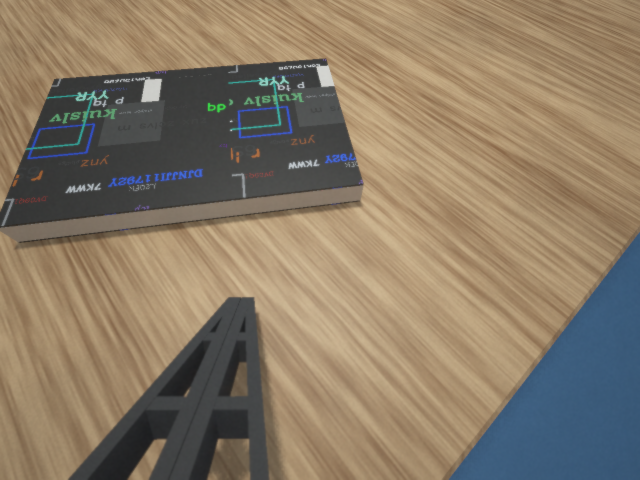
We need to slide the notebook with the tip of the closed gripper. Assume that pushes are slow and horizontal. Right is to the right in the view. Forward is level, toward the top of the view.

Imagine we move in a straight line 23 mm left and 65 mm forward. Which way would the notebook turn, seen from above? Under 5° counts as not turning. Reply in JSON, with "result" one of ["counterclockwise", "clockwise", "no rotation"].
{"result": "no rotation"}
